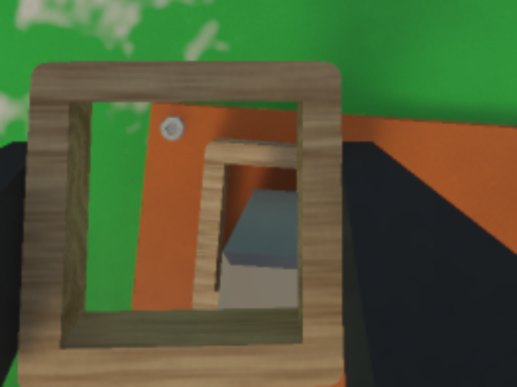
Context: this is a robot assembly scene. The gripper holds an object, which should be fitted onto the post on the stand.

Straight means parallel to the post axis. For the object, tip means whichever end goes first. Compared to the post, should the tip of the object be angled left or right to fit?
Right.
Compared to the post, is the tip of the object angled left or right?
Left.
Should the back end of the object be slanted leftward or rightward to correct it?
It should be slanted leftward.
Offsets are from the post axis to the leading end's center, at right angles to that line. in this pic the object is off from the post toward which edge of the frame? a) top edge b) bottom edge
a
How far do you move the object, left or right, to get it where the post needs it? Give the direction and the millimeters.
8 mm right
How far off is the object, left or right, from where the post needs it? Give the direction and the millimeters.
8 mm left
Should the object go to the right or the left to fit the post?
It should go to the right.
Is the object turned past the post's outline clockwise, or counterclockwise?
counterclockwise
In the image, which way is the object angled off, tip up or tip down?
Tip up
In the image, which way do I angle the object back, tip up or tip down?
Tip down
